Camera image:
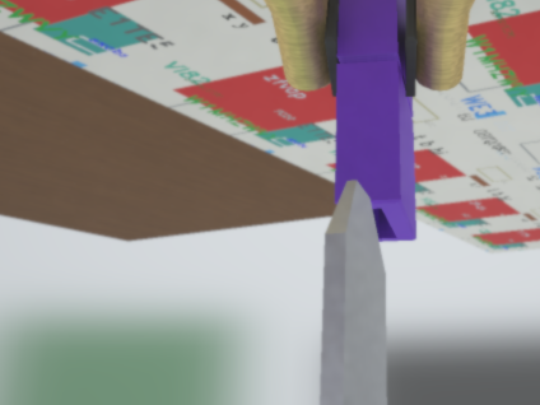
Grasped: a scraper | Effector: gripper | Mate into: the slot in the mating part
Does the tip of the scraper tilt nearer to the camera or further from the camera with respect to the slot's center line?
further
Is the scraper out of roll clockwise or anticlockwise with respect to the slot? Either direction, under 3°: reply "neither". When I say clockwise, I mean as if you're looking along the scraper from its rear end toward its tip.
anticlockwise
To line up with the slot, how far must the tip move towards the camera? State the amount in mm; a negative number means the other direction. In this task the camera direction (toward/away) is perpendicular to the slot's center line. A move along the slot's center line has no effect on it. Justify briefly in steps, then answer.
Tip at x=359, y=189, slot at x=380, y=224
Gap along the axis ≈ 1.7 mm
Pushed straight in, it lands at x=359, y=176
Its miss has a component of 48.0 px nearer to the camera
Scale that way ≈ 1.81 px/mm
Offset = 48.0 / 1.81 = 26.5 mm
=> -26.5
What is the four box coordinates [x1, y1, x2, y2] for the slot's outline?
[360, 208, 397, 238]
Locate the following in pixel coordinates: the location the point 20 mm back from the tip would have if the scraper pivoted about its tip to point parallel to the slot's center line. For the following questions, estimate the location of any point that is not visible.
x=358, y=367
